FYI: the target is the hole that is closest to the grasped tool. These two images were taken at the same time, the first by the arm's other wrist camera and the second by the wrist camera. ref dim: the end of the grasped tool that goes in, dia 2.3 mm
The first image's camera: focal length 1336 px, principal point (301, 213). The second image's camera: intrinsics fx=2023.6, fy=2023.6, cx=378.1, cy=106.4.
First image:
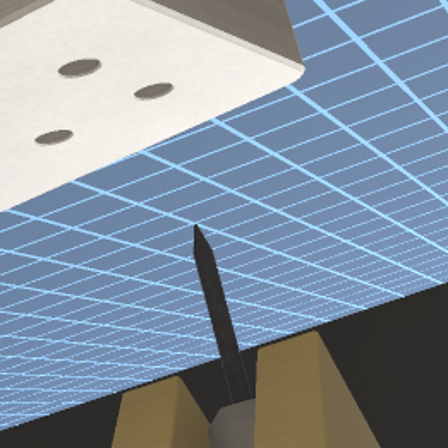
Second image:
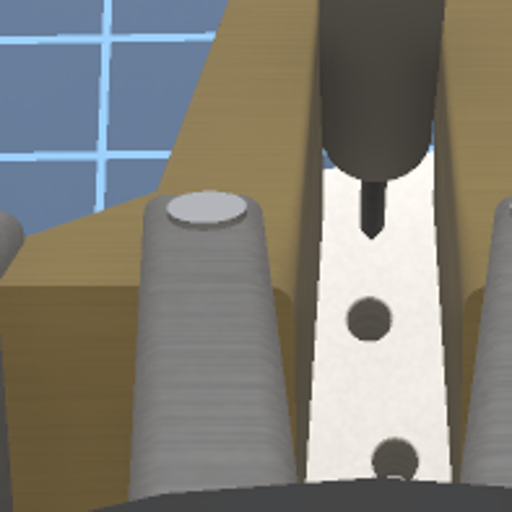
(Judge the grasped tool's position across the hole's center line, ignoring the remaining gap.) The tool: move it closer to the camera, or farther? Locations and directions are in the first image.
Closer
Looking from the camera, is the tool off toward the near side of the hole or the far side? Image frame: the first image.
Far side
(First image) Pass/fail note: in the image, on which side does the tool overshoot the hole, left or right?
Right
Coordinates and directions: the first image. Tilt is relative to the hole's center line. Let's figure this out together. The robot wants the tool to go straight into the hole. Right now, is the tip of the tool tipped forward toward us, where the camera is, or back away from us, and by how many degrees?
Forward toward us, 2 degrees.
